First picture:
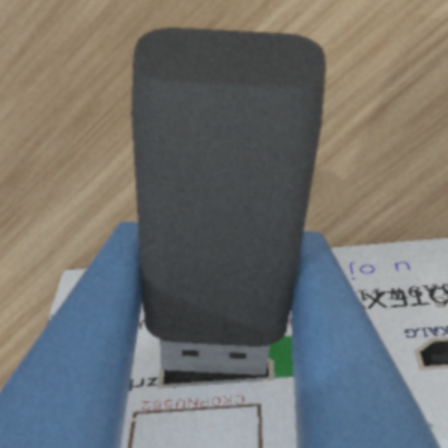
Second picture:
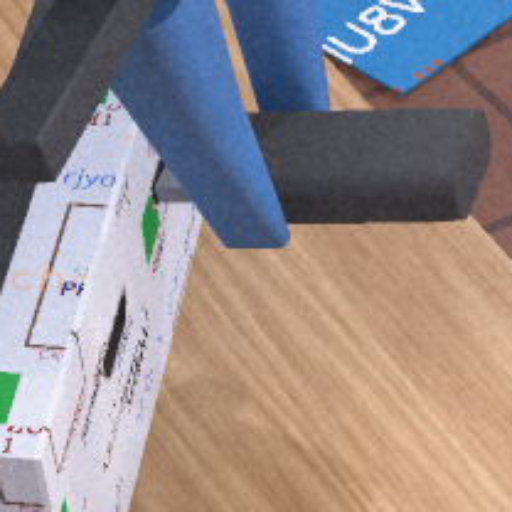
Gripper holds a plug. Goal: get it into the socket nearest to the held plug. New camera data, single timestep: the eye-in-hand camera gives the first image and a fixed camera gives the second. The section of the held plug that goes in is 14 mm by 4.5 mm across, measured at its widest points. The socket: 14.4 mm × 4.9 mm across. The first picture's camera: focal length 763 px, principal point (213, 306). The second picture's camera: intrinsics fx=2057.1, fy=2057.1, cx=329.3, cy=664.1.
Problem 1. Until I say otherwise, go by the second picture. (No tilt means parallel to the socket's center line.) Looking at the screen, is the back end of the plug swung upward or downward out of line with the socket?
upward
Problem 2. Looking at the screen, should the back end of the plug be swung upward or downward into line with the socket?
downward
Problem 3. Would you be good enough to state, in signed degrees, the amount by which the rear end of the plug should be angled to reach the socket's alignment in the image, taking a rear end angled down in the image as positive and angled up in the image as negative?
+4°
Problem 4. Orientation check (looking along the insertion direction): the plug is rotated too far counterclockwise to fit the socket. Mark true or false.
False
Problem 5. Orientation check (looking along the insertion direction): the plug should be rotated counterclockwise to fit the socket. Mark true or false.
True
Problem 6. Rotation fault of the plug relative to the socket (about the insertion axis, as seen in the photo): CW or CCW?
CW
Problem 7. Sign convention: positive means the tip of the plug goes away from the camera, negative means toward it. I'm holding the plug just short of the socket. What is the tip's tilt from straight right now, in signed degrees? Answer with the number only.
15
